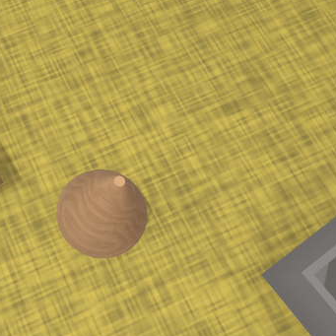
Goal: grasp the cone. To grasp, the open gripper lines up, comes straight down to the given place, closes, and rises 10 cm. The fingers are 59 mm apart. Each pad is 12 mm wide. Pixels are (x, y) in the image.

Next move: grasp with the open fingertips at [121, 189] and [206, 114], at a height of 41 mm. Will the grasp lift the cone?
No.
